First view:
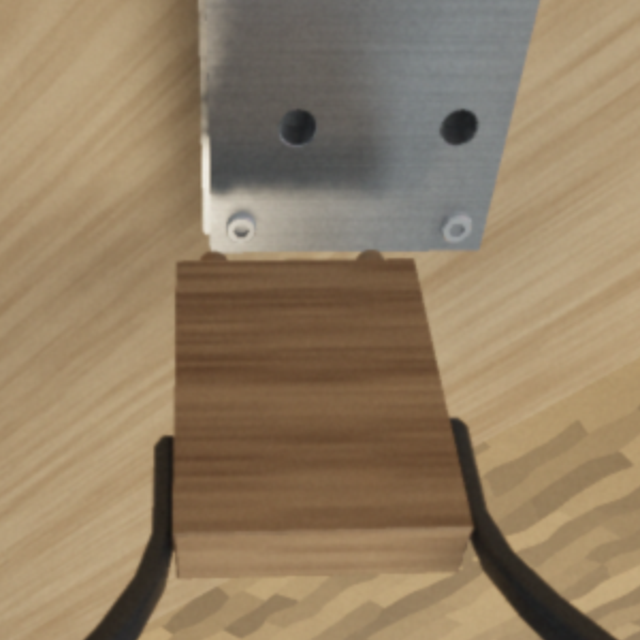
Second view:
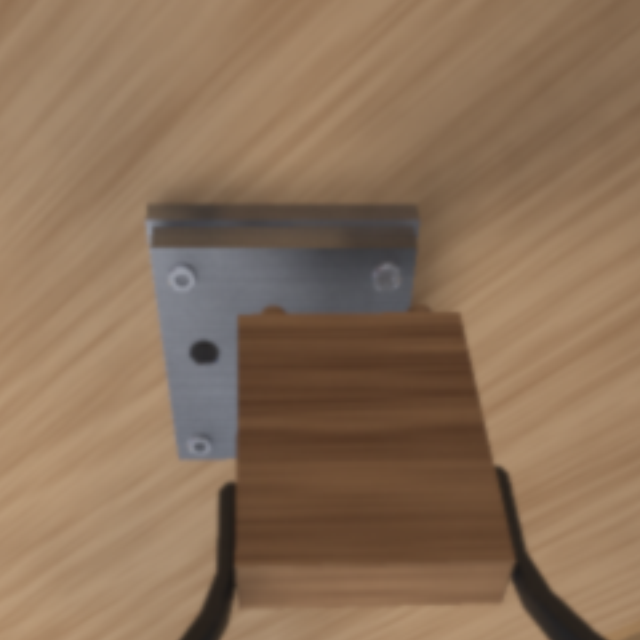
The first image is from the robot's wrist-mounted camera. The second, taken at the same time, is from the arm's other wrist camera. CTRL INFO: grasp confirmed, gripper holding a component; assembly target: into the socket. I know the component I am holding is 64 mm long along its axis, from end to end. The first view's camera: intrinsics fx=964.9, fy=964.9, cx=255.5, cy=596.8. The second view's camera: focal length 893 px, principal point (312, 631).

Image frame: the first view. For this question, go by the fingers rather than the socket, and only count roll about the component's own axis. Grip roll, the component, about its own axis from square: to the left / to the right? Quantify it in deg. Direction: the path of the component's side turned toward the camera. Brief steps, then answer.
Across its tip, its midline runs from (199, 261) to (382, 259)
Square in the fingers, that would run from (200, 266) to (383, 254)
So it's rolled about 4° to the right
Final answer: Right, 4°
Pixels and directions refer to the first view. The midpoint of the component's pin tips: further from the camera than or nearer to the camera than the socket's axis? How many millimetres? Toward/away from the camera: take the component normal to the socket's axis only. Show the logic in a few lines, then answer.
The first view: tip at (291, 260), socket at (378, 128)
The second view: tip at (345, 313), socket at (269, 352)
Let g be the gap along the axis, d the offset away from the first view's camera, and s the offset to the right in the first view
s ≈ -17.7 mm
In the first view it looks 15.8 mm out along the axis: 0.5 g + 0.86 d + 0.08 s = 15.8
In the second view it looks -6.8 mm out along the axis: 0.61 g - 0.77 d + 0.18 s = -6.8
Solving: g = 11.2 mm, d = 13.5 mm
Final answer: Further, 13.5 mm
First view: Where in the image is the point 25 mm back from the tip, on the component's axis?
(301, 358)
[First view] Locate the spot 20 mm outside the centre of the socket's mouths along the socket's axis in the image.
(393, 198)
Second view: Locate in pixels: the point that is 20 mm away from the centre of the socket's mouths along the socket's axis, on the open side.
(271, 418)
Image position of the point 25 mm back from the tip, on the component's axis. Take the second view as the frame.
(355, 404)
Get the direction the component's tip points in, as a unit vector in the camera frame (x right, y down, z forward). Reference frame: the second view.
[-0.04, -0.82, 0.57]
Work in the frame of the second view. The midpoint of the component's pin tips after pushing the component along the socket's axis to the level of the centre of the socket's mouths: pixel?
(342, 278)
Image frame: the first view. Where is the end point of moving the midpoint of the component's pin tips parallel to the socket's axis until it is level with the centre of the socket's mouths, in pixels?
(287, 221)
